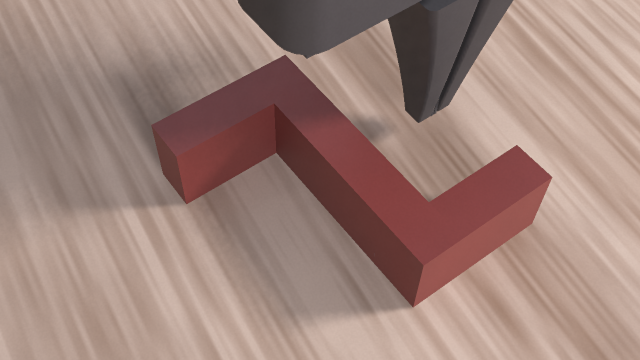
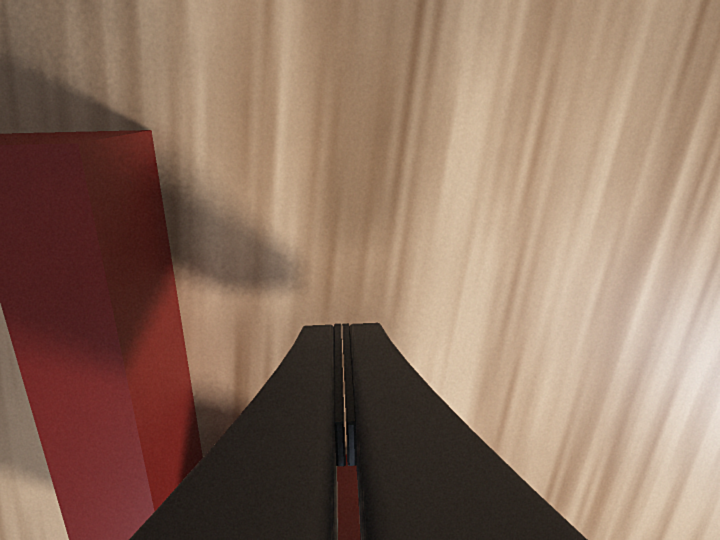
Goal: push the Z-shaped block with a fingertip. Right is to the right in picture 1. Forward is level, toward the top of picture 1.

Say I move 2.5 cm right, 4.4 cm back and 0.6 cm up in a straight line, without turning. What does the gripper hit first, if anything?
The Z-shaped block
